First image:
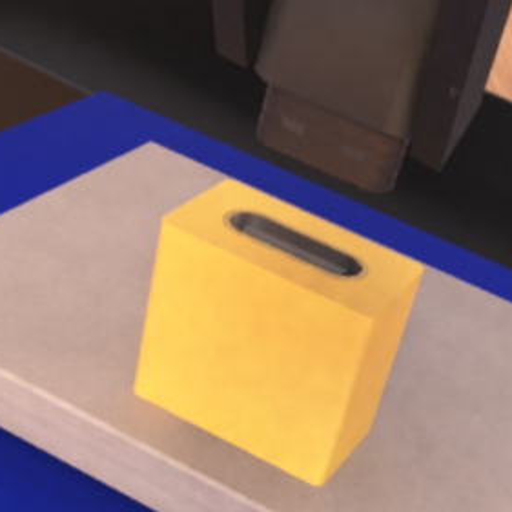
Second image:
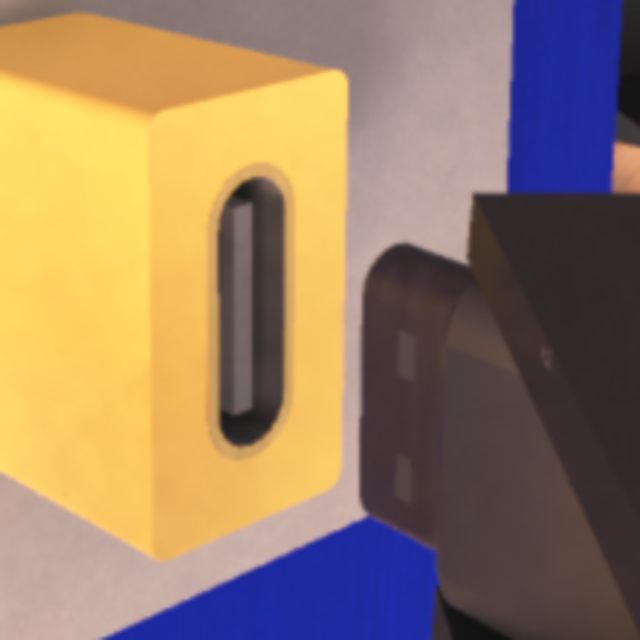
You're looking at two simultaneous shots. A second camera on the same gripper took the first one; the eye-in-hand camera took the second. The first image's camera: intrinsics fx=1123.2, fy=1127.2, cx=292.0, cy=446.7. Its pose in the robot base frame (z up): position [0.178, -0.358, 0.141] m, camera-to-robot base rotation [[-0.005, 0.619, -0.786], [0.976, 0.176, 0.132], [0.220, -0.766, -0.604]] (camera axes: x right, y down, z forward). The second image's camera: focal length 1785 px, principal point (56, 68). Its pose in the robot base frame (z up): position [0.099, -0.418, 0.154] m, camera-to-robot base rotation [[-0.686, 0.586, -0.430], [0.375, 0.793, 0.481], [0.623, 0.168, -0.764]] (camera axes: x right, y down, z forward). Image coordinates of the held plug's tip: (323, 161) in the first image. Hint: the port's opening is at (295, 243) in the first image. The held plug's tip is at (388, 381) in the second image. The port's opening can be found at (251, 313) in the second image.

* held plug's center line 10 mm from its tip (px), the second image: (521, 441)

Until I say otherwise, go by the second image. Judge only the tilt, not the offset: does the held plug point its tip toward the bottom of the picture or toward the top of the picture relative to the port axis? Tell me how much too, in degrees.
2° up

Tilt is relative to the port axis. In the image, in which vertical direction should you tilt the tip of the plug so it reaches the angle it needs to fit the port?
Down
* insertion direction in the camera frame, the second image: [-0.62, -0.17, 0.76]

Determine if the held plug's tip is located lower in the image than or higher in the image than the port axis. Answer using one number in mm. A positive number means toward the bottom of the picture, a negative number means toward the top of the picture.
0.8

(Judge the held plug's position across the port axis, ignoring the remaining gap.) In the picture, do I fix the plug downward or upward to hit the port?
Fix it upward in the picture.
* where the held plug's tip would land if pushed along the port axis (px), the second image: (251, 326)
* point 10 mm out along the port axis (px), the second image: (365, 357)
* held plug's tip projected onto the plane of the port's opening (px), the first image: (301, 246)
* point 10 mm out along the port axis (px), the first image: (313, 172)

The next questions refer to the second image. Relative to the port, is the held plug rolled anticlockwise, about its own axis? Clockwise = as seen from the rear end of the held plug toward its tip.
yes

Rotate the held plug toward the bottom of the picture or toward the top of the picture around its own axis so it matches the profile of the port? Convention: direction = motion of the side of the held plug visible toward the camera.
up
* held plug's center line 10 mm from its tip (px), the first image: (346, 83)

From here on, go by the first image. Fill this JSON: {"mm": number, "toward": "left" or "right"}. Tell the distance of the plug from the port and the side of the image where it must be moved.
{"mm": 0.9, "toward": "left"}

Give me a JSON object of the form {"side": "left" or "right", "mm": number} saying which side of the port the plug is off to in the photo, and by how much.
{"side": "right", "mm": 0.9}
